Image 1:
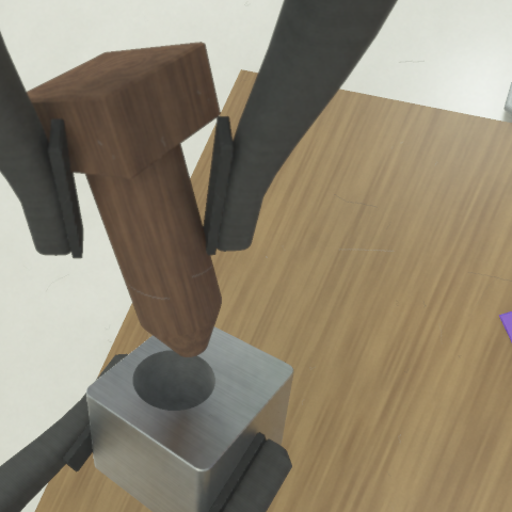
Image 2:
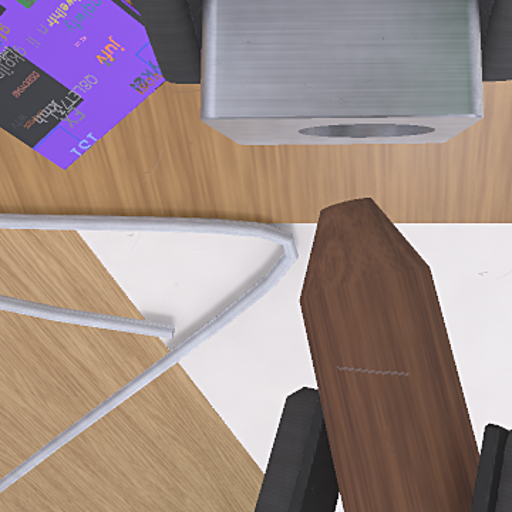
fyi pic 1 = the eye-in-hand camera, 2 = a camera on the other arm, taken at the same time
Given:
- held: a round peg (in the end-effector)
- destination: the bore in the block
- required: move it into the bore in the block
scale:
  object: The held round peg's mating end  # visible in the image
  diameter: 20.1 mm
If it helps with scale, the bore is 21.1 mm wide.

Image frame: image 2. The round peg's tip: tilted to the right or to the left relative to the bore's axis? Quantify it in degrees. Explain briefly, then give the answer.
Tip at (346, 205)
30 mm back along its center line: (395, 410)
If it were straight, that would be at (348, 411)
The difference has a component of 46.7 px to the right
At about 6.9 px/mm, that's 46.7 / 6.9 = 6.8 mm
Its tail end leans asin(6.8 / 30) = 13° that way, so its tip points to the left
=> 13 degrees left
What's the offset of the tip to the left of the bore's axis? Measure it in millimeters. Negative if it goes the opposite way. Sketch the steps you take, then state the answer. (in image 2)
Tip at (346, 205), bore at (366, 131)
Gap along the axis ≈ 11.1 mm
Pushed straight in, it lands at (345, 133)
Its miss has a component of 21.1 px to the left
Scale that way ≈ 6.45 px/mm
Offset = 21.1 / 6.45 = 3.3 mm
=> 3.3
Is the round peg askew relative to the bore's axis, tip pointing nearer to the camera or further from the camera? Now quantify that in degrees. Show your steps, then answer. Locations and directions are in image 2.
If it were straight, the round peg would be seen about 90° from end-on
It's seen about 82° from end-on
Its tail end leans 90 - 82 = 8° nearer to the camera, so its tip points further from the camera
=> 8 degrees further
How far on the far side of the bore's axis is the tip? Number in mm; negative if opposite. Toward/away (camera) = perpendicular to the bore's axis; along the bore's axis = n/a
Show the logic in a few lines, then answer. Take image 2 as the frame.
Image 2: tip at (346, 205), bore at (366, 131)
Image 1: tip at (192, 345), bore at (174, 378)
Let g be the gap along the axis, d the offset away from image 2's camera, and s the offset to the right in image 2
s ≈ -3.3 mm
In image 2 it looks 11.3 mm out along the axis: 1.0 g + 0.1 d = 11.3
In image 1 it looks 4.3 mm across the axis (right is positive): 0.6 d - 0.8 s = 4.3
Solving: g = 11.0 mm, d = 2.8 mm
=> 2.8
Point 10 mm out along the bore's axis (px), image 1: (174, 349)
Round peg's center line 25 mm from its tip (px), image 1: (165, 261)
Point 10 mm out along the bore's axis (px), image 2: (367, 197)
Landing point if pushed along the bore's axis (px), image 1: (190, 378)
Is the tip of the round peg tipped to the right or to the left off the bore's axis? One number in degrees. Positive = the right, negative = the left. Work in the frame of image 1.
15
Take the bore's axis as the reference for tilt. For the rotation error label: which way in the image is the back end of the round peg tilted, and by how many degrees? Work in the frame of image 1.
Left, 15°
